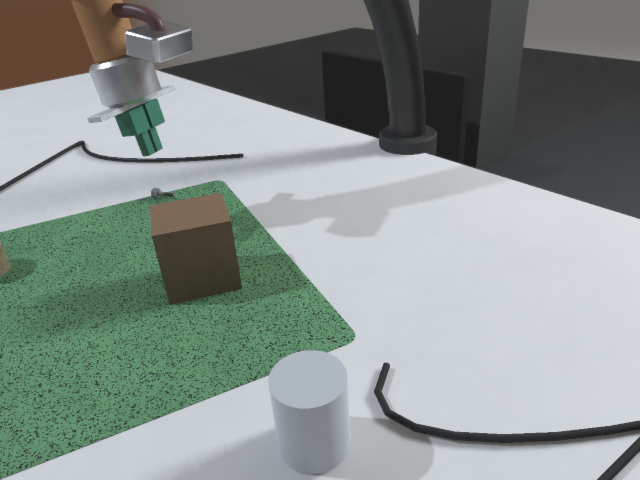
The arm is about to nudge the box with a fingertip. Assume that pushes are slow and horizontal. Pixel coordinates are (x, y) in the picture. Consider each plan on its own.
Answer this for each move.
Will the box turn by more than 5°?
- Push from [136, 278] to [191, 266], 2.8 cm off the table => Yes
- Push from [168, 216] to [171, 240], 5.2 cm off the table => Yes
